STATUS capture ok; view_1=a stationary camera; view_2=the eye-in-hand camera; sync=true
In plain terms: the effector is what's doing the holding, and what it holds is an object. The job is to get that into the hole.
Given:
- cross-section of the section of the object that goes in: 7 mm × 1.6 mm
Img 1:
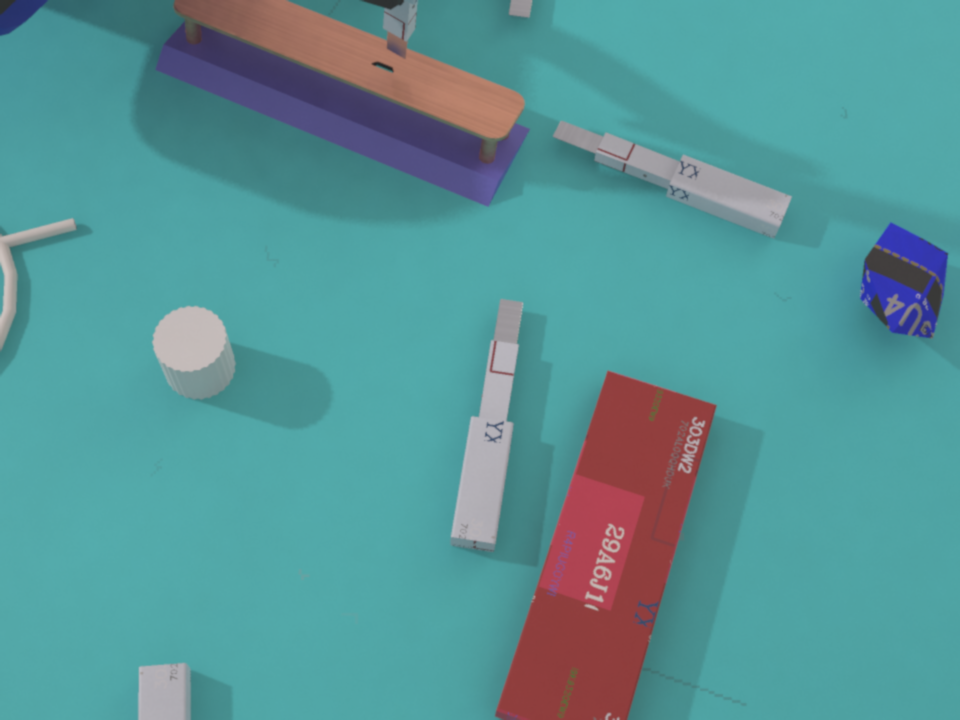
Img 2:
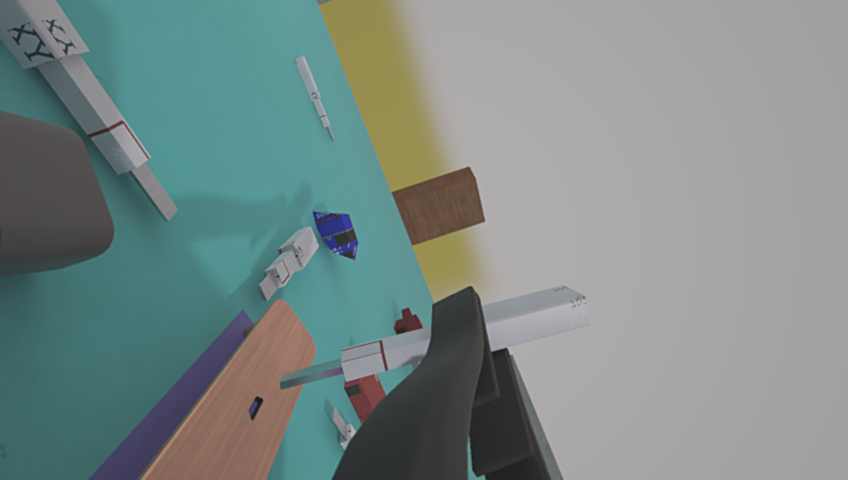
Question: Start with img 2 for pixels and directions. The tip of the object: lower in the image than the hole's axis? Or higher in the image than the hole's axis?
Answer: higher

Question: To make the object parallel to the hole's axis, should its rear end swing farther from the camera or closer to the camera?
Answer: closer

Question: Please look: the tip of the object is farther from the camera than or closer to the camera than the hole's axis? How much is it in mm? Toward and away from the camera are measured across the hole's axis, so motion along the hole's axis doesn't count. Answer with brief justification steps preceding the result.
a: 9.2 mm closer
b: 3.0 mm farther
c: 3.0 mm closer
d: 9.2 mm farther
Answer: Img 2: tip at (282, 380), hole at (255, 406)
Img 1: tip at (397, 52), hole at (383, 66)
Let g be the gap along the axis, d the offset away from img 2's camera, and s the offset downward in img 2
s ≈ -2.4 mm
In img 2 it looks 7.4 mm out along the axis: 0.84 g + 0.55 d + 0.01 s = 7.4
In img 1 it looks 4.7 mm out along the axis: 0.73 g - 0.49 d - 0.47 s = 4.7
Solving: g = 6.9 mm, d = 3.0 mm
=> b
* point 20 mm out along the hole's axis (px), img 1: (387, 17)
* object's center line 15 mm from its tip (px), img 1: (399, 28)
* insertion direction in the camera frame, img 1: [-0.11, 0.57, 0.81]
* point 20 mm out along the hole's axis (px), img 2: (328, 367)
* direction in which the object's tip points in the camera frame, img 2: [-0.97, 0.22, -0.13]
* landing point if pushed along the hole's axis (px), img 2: (258, 393)
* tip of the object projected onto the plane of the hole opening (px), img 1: (395, 68)
